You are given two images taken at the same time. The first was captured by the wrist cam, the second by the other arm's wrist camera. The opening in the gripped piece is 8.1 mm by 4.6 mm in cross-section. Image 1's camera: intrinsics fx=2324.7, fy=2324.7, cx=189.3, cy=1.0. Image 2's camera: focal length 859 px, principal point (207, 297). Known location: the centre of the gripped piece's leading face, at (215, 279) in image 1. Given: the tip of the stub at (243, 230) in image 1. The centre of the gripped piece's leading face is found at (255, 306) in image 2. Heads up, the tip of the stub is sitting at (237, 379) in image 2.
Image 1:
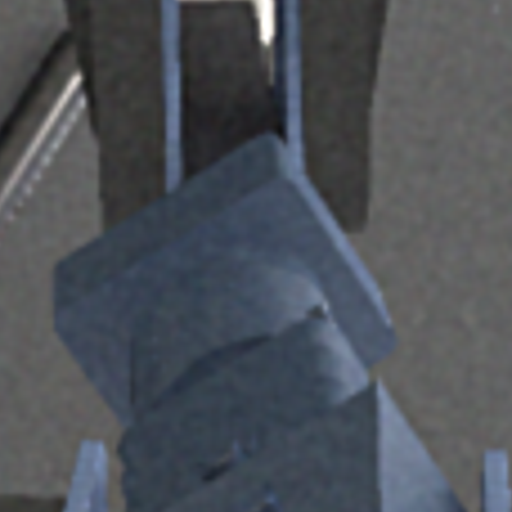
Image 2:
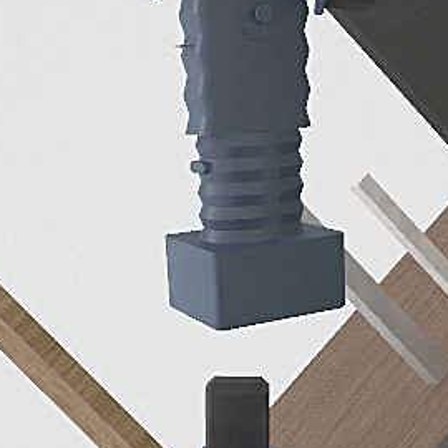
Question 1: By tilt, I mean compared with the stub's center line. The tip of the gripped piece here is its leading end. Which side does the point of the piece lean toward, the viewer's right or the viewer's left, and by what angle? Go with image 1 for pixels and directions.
The viewer's left, 2°
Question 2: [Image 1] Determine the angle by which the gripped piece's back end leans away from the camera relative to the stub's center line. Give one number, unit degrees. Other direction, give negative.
0
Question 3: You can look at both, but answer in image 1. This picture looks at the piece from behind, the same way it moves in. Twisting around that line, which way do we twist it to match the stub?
Clockwise.
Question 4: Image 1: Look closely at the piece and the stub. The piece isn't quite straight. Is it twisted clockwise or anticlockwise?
anticlockwise
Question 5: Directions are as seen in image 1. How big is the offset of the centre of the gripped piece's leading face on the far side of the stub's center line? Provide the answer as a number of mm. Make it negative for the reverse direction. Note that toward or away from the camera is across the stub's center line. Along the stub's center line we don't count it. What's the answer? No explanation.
-0.4
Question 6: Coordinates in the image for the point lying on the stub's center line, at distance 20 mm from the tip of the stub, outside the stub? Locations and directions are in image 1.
(259, 347)
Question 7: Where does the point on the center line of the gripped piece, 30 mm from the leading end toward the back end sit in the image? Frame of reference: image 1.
(258, 490)
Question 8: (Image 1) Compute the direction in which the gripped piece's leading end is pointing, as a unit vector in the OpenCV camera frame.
[-0.06, -0.25, 0.97]
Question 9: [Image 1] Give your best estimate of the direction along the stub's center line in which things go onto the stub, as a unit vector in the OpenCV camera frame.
[-0.03, -0.26, 0.96]
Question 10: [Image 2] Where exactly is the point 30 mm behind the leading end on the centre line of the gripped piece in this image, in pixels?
(245, 47)
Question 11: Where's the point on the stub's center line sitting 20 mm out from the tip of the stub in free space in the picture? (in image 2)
(236, 218)
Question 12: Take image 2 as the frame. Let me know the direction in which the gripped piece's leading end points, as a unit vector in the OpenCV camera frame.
[0.05, 0.97, 0.25]
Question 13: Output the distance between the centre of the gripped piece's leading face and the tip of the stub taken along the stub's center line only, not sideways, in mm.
9.3 mm
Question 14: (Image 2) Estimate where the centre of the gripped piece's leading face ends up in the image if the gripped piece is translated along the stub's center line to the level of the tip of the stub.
(255, 380)
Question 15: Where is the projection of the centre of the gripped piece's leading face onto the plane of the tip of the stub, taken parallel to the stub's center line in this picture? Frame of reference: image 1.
(210, 229)
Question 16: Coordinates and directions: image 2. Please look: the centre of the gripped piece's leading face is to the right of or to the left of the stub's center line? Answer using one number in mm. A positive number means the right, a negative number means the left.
2.3
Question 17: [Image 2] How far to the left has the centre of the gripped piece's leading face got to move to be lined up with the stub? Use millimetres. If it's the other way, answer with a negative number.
2.3
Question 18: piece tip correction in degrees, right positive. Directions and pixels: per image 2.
-2
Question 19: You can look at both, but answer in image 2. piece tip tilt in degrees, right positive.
2
